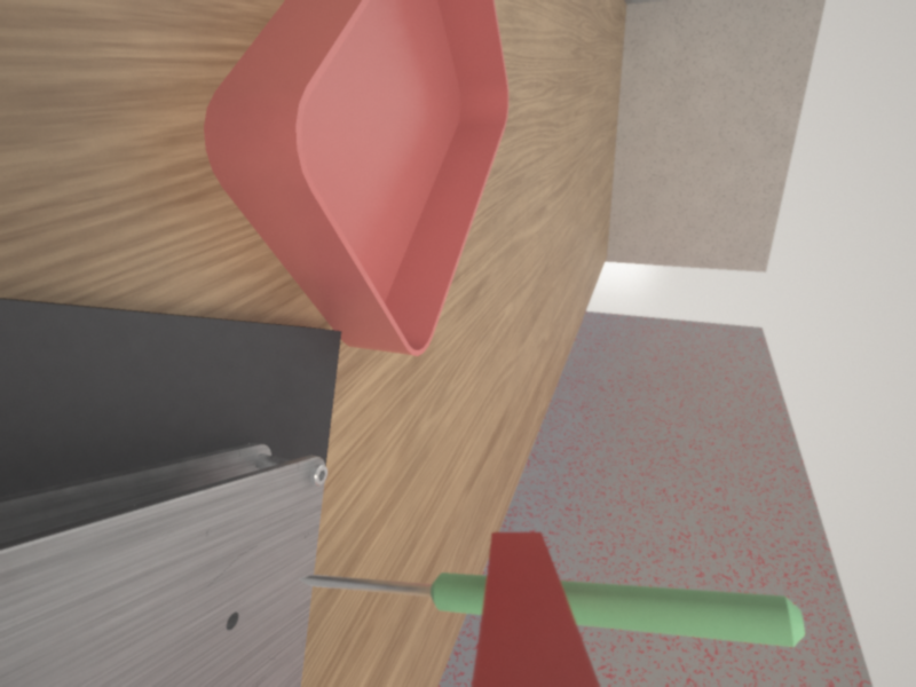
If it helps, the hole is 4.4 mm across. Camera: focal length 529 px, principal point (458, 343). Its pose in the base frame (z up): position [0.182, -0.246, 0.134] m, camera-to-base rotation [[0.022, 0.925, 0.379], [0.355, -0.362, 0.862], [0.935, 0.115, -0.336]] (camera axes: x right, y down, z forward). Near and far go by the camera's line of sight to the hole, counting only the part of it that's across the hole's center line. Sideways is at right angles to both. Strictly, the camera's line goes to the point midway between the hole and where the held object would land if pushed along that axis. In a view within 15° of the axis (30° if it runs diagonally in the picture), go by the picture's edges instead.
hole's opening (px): (232, 621)
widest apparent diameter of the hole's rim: 20 px
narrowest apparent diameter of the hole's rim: 10 px
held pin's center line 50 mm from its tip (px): (535, 599)
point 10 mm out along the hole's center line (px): (263, 632)
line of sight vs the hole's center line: 56°
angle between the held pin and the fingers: 73°
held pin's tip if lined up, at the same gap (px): (337, 659)
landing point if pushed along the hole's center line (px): (181, 541)
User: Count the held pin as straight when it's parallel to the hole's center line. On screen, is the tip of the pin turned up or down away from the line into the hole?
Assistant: down
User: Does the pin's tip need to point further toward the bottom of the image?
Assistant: No
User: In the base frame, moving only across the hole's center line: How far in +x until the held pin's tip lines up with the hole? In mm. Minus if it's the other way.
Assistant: +33.1
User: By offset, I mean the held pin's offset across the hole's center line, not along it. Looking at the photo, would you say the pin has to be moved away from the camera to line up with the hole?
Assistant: Yes
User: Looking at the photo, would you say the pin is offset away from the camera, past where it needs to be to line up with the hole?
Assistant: No
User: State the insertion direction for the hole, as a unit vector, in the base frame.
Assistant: [0.00, 0.00, -1.00]
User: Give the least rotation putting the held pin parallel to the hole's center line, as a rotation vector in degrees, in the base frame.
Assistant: [0, 15, 0]
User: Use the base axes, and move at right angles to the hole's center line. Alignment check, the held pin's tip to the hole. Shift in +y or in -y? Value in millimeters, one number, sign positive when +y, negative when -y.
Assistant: +7.6
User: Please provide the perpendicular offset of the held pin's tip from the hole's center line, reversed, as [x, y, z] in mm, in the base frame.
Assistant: [33.1, 7.6, 0.0]
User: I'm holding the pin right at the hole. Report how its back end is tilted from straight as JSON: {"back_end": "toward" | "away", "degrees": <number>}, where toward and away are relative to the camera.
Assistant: {"back_end": "toward", "degrees": 12}
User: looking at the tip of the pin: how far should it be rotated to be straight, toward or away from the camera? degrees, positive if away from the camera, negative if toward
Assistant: -12°
